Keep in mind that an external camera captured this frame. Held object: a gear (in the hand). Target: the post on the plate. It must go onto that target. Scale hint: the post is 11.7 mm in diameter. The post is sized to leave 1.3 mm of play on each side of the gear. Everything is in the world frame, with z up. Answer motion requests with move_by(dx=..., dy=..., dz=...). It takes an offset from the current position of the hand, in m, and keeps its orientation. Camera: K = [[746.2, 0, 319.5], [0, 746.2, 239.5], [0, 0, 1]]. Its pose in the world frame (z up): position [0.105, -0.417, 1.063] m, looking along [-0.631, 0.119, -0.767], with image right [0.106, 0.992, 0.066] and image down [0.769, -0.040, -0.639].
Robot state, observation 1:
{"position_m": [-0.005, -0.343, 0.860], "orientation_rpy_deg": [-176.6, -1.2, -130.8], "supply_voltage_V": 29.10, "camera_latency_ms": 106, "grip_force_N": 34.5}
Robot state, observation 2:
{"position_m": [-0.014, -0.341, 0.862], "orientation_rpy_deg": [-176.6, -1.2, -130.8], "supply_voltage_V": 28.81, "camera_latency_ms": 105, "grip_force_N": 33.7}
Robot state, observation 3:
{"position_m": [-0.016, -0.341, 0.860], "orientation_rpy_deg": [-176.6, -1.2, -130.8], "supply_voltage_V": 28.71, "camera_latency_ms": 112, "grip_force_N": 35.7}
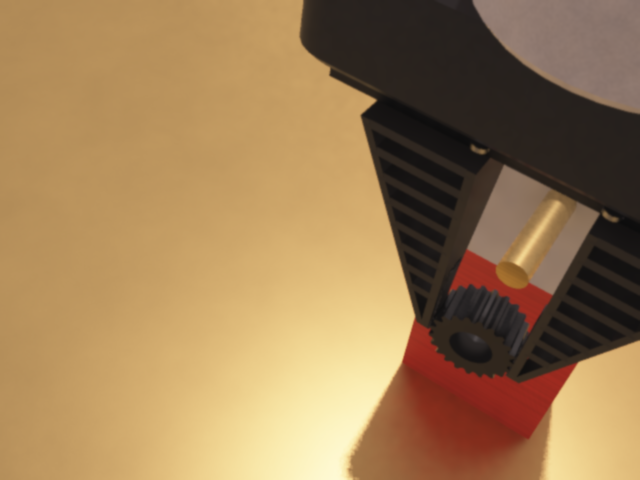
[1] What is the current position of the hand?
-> [-0.016, -0.341, 0.860]
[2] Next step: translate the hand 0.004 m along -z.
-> move_by(dx=0.000, dy=0.000, dz=-0.004)
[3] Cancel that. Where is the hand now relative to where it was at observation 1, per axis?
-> [-0.011, 0.002, 0.000]
